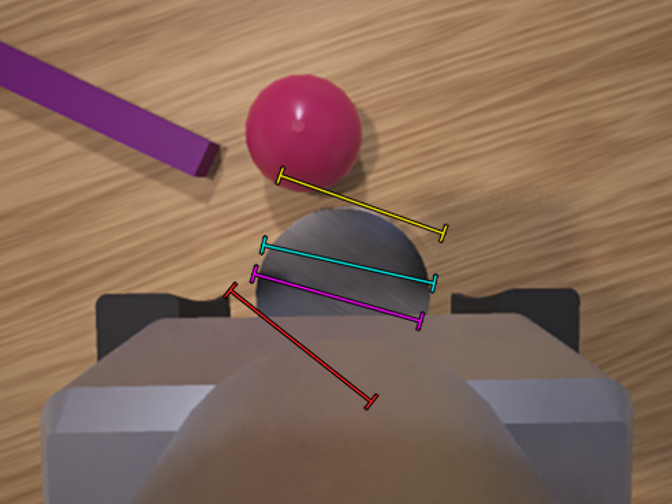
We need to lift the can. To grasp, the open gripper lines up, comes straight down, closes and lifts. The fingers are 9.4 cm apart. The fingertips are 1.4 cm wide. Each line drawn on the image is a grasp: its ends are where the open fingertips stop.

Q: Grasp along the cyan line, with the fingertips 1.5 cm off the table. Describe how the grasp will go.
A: It's held firmly, and lifts cleanly.
